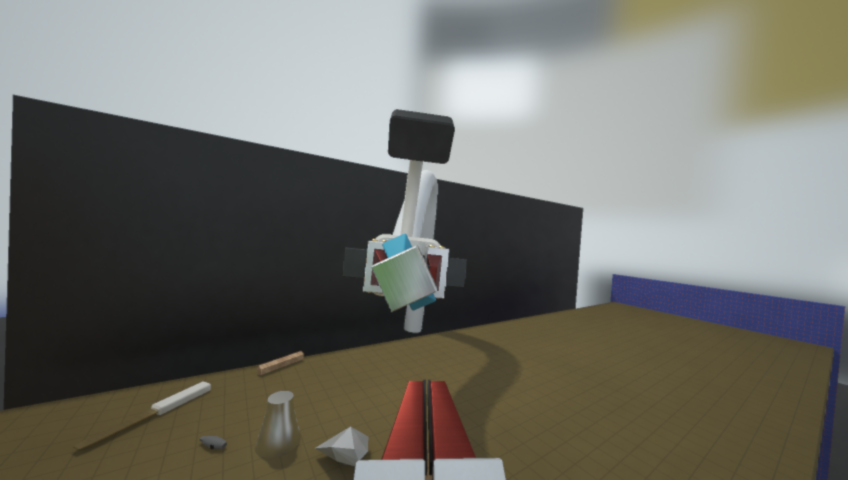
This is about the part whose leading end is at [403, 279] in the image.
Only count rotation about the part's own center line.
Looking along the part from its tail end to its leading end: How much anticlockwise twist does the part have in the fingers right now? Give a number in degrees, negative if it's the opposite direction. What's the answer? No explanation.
-30
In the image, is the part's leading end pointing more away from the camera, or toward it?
Toward
